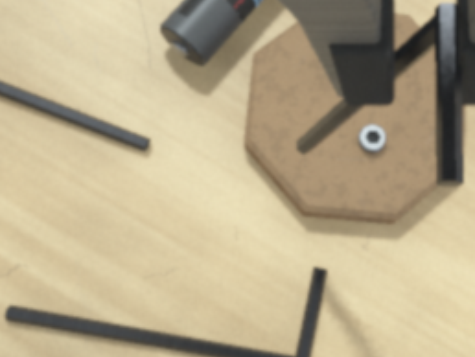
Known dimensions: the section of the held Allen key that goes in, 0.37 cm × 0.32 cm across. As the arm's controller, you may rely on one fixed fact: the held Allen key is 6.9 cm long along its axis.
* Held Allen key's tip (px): (303, 146)
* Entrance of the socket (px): (373, 137)
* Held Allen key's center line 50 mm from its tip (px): (398, 63)
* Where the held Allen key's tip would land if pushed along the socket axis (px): (295, 177)
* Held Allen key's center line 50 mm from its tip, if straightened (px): (325, 59)

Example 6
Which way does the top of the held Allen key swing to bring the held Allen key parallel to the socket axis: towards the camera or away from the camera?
Towards

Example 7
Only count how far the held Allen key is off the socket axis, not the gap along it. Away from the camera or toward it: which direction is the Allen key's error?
Toward the camera.

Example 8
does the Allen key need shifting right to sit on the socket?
yes

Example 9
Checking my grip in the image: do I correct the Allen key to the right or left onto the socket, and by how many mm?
Right, 14 mm
